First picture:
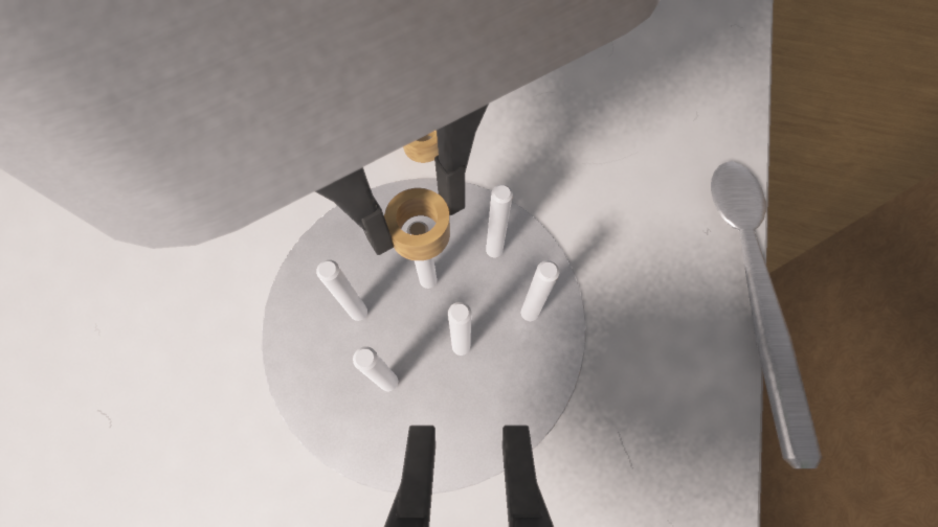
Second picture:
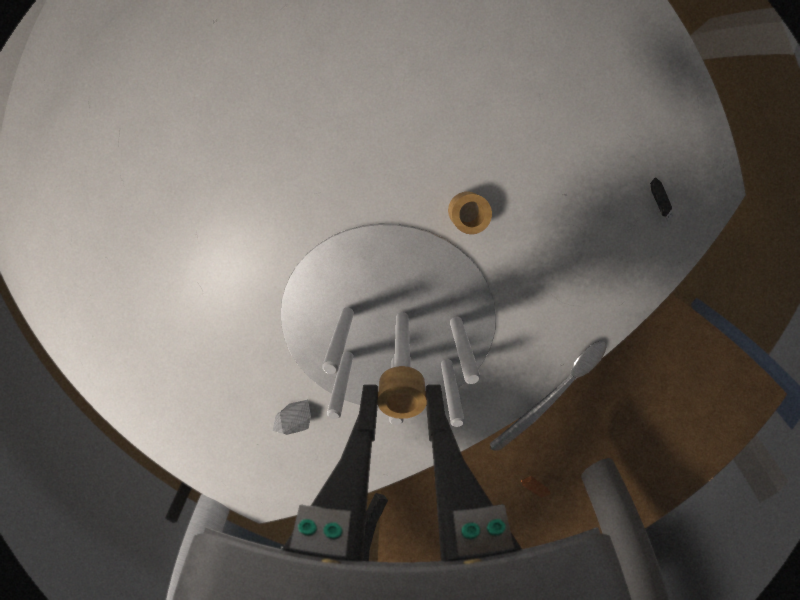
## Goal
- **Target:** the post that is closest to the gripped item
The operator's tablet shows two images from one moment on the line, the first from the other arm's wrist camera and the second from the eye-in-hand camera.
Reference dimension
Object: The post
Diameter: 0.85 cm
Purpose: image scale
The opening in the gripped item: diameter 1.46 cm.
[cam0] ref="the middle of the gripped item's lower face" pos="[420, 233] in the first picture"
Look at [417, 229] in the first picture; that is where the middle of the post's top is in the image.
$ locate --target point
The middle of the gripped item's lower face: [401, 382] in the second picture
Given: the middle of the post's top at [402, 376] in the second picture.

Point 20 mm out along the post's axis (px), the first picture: [412, 204]
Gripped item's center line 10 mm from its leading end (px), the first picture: [417, 221]
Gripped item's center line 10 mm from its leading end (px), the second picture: [401, 397]
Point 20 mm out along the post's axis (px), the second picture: [402, 405]
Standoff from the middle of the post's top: 2.0 mm
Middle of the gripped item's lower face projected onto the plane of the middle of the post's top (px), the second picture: [401, 380]
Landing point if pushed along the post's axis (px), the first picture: [420, 235]
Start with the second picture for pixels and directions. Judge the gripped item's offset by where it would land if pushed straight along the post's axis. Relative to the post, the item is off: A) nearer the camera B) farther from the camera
B
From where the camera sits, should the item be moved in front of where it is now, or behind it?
in front
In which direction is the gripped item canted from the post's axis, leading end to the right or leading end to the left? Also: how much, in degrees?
0.0°
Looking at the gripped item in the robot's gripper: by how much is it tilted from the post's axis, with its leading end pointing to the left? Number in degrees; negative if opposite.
0.0
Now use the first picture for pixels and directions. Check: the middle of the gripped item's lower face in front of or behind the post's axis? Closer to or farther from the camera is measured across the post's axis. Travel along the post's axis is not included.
In front
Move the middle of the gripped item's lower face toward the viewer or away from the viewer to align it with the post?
Away
